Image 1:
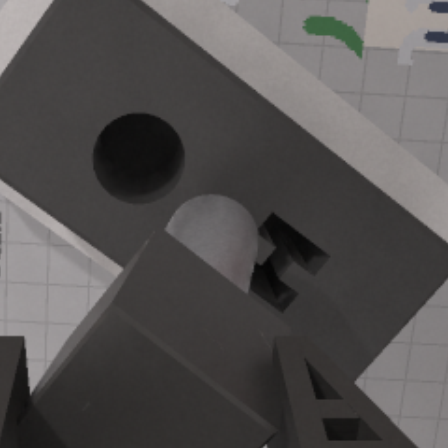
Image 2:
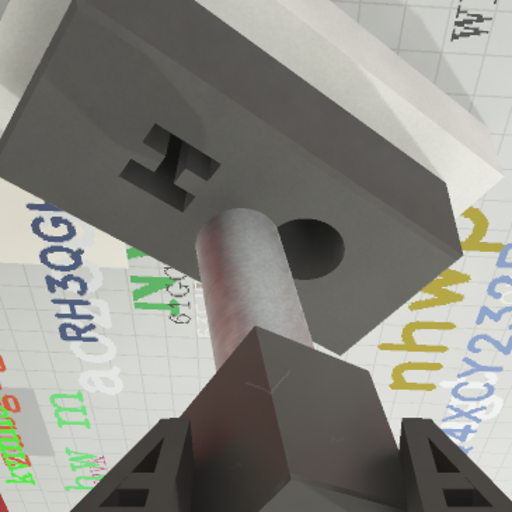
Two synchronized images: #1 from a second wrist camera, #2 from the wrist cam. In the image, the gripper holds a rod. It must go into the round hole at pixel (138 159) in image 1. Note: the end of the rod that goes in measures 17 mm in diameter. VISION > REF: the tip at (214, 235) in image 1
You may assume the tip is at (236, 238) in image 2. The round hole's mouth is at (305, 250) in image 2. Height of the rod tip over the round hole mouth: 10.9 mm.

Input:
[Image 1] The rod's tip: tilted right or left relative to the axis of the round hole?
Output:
right
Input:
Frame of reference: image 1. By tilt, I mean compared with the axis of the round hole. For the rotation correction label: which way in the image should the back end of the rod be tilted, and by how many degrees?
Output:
Right, 11°
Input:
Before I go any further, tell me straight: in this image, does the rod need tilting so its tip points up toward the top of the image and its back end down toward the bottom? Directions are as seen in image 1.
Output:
No
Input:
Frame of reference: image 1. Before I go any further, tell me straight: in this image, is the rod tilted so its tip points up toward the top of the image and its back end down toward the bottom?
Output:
Yes
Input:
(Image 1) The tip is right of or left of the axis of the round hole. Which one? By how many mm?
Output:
right, 14.1 mm
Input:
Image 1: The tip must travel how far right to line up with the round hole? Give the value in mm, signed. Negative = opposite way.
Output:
-14.1
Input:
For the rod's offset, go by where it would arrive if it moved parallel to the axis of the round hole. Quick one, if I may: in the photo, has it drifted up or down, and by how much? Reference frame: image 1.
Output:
Down, 12.4 mm
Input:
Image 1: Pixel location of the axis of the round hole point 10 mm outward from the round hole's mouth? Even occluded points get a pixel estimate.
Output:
(138, 169)
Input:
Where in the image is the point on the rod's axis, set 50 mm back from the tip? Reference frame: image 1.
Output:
(166, 355)
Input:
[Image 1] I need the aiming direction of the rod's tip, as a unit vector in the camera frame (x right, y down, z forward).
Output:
[0.20, -0.32, 0.93]
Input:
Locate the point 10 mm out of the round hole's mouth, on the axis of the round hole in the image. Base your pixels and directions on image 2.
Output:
(305, 280)
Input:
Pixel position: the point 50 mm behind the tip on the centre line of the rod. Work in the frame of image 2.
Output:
(281, 427)
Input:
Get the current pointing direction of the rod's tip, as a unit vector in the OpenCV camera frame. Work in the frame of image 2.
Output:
[-0.20, -0.68, 0.71]
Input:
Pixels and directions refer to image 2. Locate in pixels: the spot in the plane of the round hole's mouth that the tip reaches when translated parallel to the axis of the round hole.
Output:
(239, 205)
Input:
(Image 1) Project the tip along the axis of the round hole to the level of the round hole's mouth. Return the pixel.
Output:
(209, 220)
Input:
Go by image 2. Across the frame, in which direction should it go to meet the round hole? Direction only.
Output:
right
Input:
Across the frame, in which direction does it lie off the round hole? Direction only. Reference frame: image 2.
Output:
left
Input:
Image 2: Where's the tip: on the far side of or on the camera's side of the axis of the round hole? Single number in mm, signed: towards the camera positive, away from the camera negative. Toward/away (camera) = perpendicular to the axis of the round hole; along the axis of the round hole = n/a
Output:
11.6
